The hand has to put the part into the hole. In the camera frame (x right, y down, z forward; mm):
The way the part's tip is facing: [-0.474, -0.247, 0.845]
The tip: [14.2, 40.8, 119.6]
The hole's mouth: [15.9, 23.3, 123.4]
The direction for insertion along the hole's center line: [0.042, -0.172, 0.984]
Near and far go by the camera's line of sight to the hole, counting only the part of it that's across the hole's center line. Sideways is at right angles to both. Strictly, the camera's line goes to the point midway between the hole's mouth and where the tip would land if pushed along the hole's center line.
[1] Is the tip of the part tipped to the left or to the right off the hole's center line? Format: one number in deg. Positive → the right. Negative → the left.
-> -28.8
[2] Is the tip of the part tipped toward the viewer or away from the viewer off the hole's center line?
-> toward
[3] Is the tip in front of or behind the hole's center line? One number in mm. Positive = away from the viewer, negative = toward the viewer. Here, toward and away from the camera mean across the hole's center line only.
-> 16.0
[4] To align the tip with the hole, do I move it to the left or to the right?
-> right
